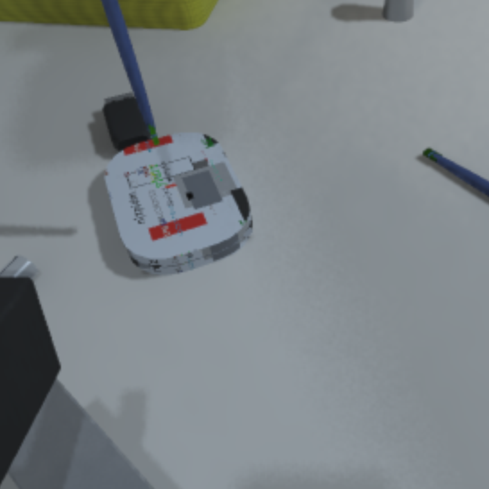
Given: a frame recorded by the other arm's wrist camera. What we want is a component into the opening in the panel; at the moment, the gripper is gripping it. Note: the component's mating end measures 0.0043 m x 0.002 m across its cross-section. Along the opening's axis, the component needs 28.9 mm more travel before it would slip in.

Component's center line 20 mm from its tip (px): (138, 87)
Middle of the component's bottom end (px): (156, 142)
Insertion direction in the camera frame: [0.05, 0.61, 0.79]
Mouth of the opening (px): (189, 195)
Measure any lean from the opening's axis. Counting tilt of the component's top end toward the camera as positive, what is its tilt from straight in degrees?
-12°
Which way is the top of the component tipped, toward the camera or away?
away
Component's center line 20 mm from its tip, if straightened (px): (141, 92)
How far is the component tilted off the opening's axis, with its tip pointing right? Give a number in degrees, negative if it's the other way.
1
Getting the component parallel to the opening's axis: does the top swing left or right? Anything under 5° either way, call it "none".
none
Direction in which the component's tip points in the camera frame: [0.13, 0.74, 0.65]
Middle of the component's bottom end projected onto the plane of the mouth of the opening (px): (174, 202)
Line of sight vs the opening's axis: 49°
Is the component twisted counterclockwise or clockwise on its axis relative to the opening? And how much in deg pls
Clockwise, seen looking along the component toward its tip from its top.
Can't tell exactly from this view: somewhere between 45° clockwise and 12° counterclockwise. A closer look or another angle would help.
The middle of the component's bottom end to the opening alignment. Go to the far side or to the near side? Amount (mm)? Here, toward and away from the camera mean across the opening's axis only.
1.6 mm to the far side
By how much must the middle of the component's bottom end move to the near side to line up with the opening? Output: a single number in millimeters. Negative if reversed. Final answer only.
-1.6
